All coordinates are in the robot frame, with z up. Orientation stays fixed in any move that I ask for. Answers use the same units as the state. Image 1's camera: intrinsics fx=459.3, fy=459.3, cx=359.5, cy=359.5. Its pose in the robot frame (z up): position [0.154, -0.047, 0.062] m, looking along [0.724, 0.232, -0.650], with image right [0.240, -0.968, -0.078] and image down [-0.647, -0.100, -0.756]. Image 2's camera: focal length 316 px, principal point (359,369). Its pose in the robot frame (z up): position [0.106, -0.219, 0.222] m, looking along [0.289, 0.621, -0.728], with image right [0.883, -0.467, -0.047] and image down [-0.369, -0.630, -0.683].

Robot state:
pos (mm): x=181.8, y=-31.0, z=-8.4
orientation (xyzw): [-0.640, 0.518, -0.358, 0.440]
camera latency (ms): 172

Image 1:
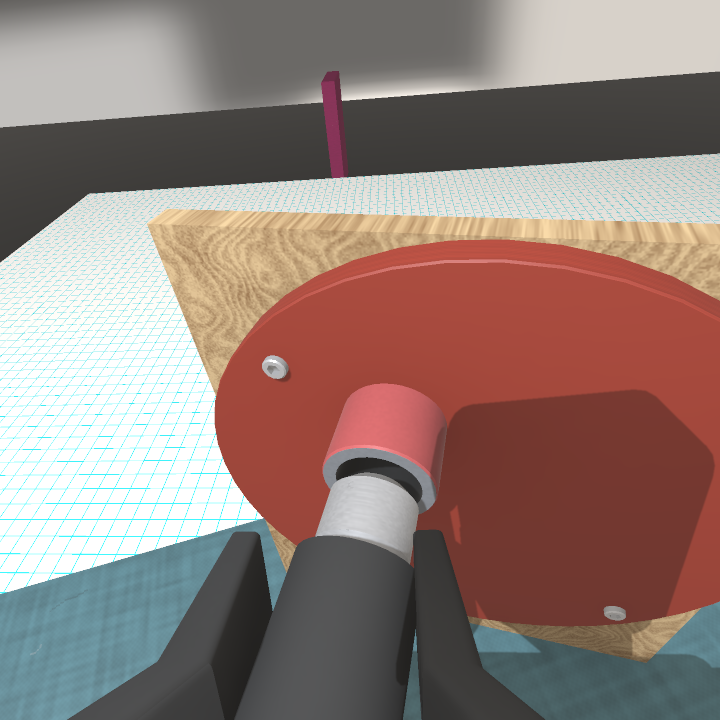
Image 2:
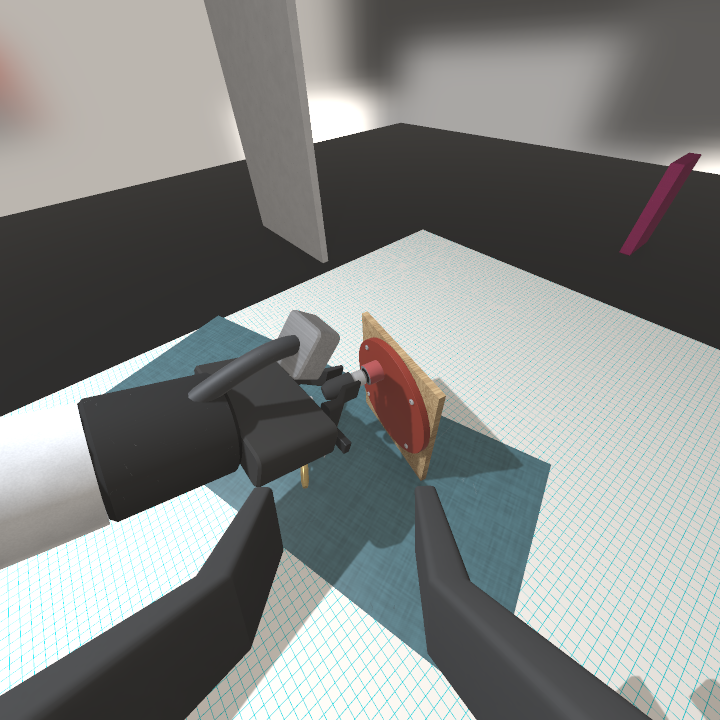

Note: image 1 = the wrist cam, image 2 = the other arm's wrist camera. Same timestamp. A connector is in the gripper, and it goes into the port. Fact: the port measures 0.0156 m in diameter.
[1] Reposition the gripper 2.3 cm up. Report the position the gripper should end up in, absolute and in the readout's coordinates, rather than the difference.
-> x=181.8, y=-31.0, z=14.6
